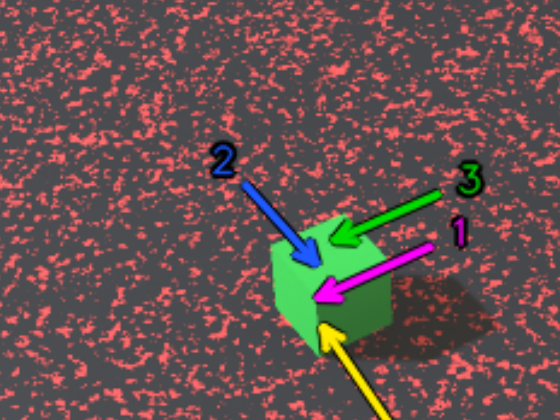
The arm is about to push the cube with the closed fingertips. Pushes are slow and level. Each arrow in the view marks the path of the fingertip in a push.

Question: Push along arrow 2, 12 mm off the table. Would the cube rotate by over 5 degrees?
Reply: No
